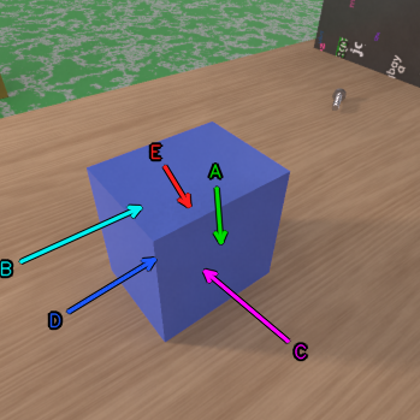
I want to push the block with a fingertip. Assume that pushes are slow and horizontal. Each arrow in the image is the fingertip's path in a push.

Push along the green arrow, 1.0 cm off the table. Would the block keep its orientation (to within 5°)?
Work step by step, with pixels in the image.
The push goes from [216, 188] to [221, 242].
In the image, it goes mostly down.
The center of mass is at [189, 227]. Projected to the push's height, it's at [190, 258].
The push's line passes right of the center of mass.
Pushing down, right of the center of mass, turns it clockwise.
Answer: No.
